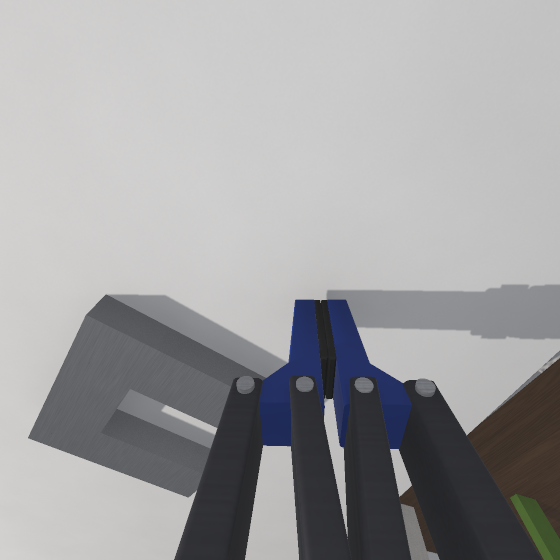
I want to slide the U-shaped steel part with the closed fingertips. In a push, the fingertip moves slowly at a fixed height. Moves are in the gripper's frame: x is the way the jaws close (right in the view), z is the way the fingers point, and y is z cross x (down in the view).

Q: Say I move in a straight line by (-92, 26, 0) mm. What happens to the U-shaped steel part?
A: It slides, and turns counterclockwise by about 30° (seen from above).

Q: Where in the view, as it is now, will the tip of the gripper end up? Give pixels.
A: (111, 363)

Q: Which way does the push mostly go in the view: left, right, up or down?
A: left

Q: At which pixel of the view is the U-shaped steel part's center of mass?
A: (144, 409)

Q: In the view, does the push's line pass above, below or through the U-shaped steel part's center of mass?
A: Above it

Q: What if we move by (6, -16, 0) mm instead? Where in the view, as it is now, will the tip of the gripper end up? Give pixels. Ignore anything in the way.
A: (336, 283)

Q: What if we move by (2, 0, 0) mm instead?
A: (323, 318)

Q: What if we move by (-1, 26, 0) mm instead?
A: (314, 365)
